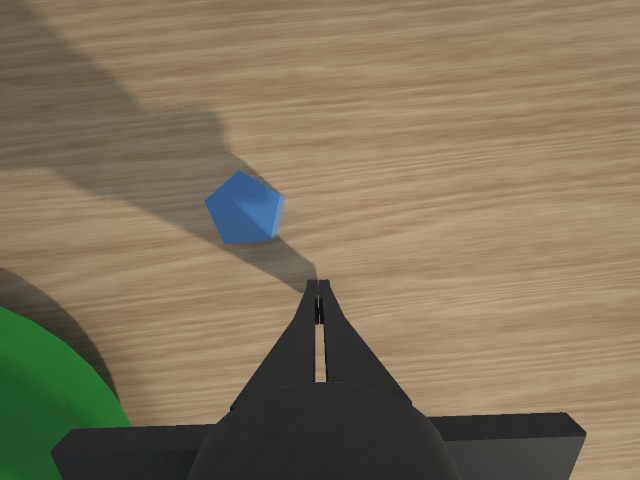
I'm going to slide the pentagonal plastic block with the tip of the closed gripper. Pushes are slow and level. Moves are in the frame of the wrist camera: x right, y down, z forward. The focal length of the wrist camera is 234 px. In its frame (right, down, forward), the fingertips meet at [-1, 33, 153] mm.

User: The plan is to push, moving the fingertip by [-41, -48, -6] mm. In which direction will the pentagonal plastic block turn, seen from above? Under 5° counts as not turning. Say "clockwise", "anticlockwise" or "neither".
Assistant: neither

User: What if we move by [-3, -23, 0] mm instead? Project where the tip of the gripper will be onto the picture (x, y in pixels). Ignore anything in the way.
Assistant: [313, 256]
